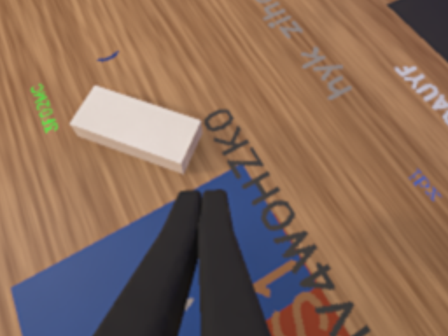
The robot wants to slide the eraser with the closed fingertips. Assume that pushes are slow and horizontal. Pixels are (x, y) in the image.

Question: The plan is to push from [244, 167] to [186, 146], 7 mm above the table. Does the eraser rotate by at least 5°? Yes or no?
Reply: No
